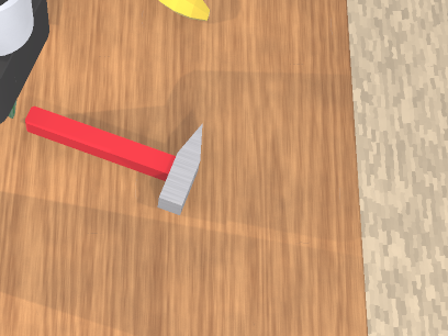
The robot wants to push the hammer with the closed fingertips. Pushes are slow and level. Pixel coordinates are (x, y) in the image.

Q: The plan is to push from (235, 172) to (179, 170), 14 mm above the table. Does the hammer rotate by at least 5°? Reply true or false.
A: false
